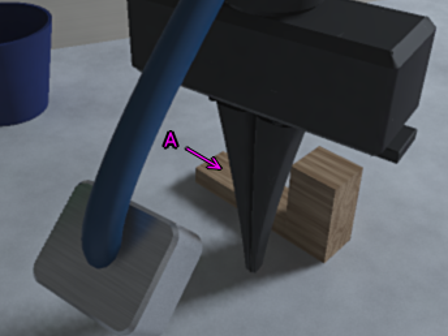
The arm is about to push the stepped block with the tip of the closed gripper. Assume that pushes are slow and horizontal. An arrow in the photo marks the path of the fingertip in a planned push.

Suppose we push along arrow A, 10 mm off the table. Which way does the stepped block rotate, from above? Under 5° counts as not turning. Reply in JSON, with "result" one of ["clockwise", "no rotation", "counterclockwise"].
{"result": "no rotation"}
